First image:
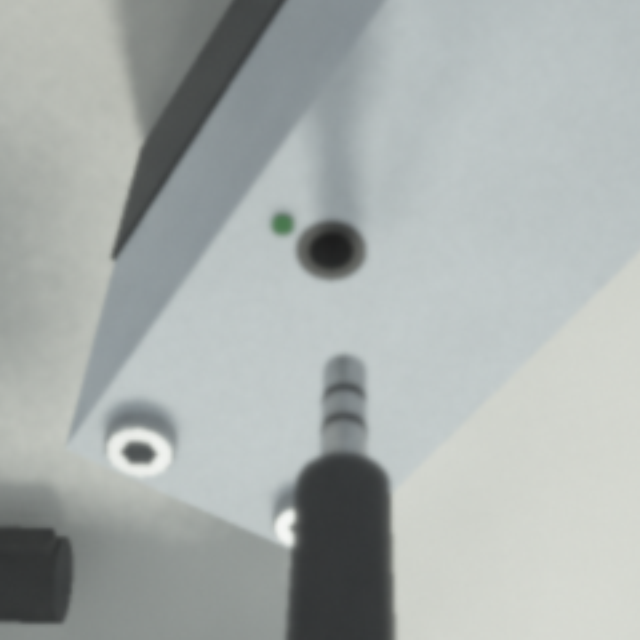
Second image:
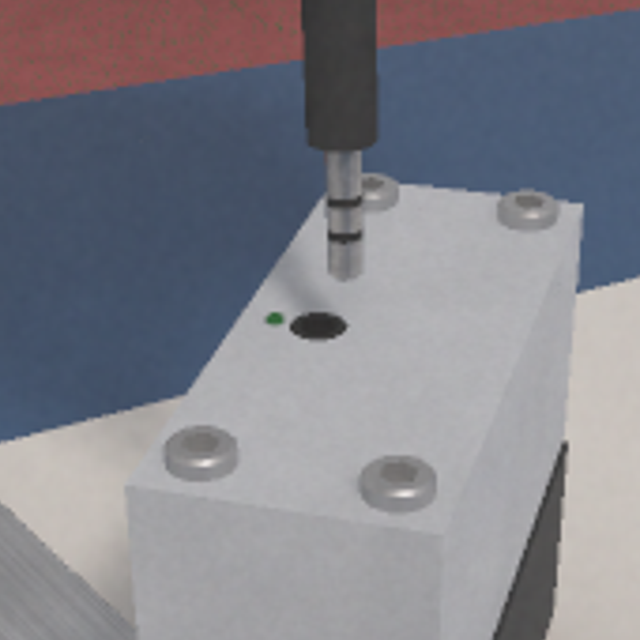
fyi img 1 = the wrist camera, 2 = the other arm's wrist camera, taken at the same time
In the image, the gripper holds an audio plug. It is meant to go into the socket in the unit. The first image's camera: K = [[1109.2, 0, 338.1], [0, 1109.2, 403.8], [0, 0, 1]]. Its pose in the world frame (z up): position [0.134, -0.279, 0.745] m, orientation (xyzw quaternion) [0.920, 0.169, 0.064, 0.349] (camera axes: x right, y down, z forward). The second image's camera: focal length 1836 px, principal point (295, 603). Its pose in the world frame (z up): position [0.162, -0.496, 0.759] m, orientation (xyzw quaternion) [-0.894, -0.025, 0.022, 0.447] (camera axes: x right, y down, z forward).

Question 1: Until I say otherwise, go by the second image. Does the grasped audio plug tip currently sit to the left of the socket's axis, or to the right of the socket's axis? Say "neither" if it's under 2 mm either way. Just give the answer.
Right

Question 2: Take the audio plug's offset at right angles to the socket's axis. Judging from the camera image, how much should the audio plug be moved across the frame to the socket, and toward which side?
3 mm toward the left

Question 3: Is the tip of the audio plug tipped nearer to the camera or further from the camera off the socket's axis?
Nearer

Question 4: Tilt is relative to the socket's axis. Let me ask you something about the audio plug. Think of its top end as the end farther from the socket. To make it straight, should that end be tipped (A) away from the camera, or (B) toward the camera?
B

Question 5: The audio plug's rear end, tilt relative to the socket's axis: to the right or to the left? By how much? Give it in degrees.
Left, 1.4 deg

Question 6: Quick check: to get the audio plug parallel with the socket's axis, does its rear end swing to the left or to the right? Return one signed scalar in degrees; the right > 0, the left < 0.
1.4

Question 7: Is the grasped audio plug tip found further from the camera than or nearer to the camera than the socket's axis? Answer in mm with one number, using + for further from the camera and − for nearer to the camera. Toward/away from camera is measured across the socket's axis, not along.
-5

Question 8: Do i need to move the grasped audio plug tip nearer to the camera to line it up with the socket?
No

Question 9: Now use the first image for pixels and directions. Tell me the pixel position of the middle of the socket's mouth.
(331, 250)

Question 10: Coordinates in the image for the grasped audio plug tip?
(344, 367)

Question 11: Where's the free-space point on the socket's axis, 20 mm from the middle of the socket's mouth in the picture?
(329, 412)

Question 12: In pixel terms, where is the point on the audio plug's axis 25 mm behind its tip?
(341, 607)

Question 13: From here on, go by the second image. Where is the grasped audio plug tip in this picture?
(346, 276)

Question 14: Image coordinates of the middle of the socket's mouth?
(318, 326)

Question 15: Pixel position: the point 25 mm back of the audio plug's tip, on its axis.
(339, 22)

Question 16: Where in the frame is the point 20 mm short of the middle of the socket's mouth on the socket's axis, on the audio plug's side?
(316, 142)

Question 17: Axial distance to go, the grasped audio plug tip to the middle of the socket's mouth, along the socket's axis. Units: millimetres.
8 mm

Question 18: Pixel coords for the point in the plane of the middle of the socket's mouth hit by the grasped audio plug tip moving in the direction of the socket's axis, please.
(346, 350)

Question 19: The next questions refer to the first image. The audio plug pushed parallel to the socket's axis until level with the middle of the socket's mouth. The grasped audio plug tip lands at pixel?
(344, 306)

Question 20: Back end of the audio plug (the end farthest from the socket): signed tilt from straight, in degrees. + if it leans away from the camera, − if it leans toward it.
-2.2°

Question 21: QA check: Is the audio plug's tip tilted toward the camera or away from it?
The tip is tilted 2.2° away from the camera.
